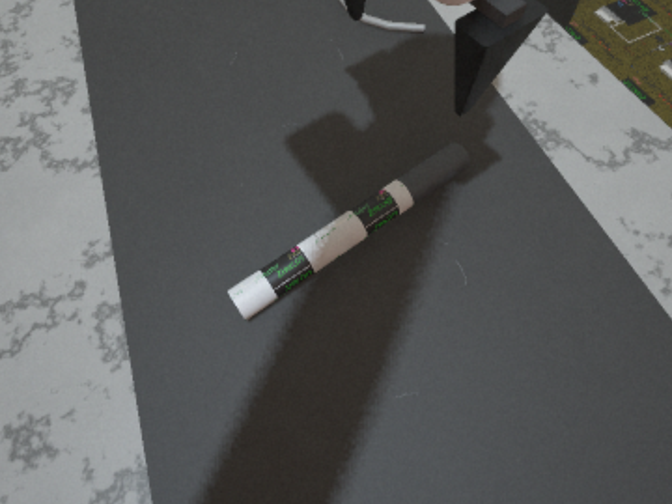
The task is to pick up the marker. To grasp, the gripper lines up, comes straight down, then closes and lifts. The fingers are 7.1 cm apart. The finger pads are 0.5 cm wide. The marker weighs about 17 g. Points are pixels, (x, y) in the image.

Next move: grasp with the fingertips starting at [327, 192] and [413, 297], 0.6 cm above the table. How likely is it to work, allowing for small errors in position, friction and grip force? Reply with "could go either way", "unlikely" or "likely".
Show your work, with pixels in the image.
Way in: clear.
The fingers overlap it by 1.0 cm from their tips.
Width at the pads: 1.5 cm
Once gripped, the pads press on it head-on.
Weight: about 17 g
Center of mass: [357, 223], 0.1 cm horizontally from the middle of where it's gripped
The pads can hold that.
Answer: likely
